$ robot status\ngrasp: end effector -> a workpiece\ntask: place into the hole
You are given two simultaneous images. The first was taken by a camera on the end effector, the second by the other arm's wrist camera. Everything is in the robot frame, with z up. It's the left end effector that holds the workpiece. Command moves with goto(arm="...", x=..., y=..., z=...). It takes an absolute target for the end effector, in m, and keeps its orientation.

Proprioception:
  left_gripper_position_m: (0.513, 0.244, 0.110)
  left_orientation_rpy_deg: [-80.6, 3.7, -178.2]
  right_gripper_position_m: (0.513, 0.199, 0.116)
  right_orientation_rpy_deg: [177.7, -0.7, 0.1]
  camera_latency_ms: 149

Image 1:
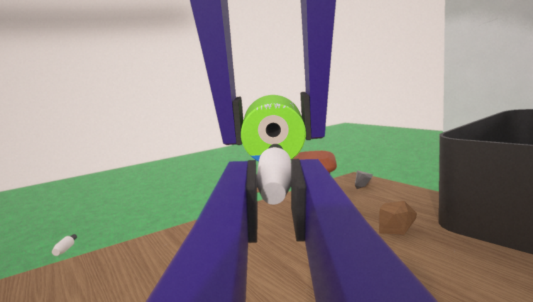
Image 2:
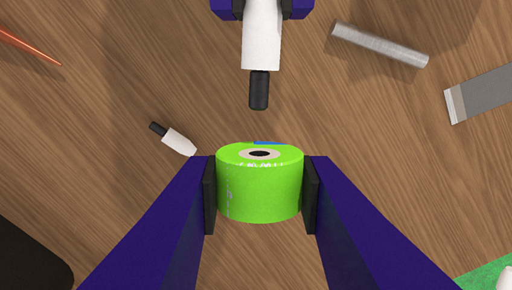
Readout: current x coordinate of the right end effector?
0.513 m
